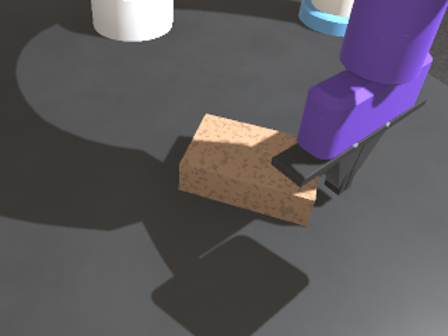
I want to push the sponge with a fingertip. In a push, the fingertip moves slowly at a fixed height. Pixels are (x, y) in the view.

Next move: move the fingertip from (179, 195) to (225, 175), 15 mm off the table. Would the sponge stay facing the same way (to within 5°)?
No
